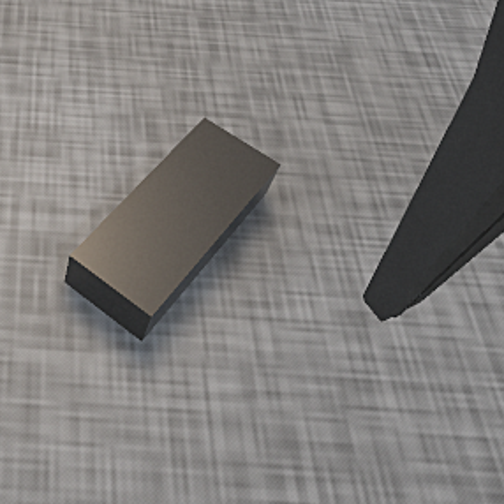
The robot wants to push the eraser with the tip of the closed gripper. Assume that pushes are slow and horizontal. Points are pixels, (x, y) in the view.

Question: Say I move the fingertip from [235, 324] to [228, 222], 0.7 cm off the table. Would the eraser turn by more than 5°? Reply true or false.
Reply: true
